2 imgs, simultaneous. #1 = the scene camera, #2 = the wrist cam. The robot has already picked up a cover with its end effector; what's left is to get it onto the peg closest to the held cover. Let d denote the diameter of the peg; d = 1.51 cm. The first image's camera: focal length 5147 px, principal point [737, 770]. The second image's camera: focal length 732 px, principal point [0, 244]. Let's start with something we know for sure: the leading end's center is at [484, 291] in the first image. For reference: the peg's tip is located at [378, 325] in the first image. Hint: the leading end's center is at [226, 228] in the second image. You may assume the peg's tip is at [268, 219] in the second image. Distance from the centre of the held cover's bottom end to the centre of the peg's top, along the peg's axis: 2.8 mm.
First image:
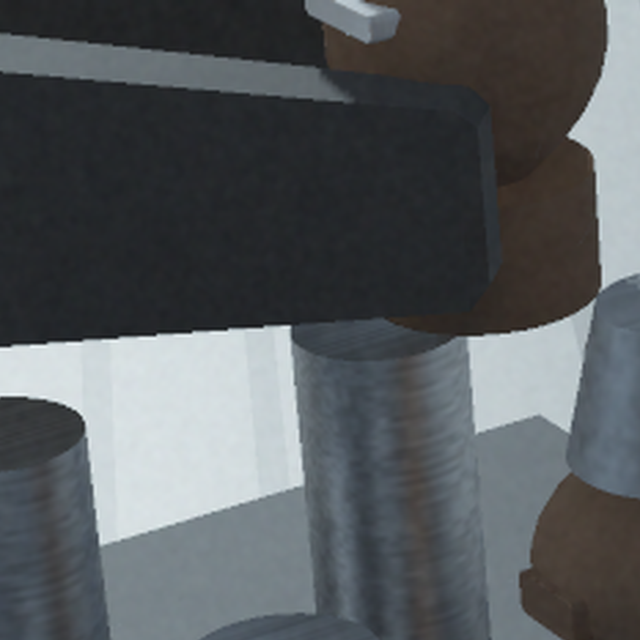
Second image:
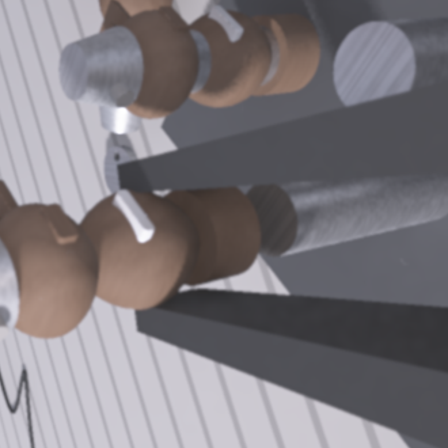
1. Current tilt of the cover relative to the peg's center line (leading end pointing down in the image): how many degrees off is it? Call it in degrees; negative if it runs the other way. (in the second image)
-1
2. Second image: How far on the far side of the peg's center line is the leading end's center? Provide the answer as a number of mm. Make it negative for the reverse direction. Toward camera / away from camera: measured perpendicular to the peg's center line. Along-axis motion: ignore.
9.3
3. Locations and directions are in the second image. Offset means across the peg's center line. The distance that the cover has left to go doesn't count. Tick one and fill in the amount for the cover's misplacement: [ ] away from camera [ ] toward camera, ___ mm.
Away from camera, 9.3 mm
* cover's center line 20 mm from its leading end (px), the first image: [468, 69]
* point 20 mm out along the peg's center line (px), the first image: [359, 105]
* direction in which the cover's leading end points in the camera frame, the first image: [0.04, 0.88, 0.46]
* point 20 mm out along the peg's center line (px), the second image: [187, 236]
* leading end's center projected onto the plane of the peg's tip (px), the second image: [236, 226]
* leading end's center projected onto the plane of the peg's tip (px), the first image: [486, 321]
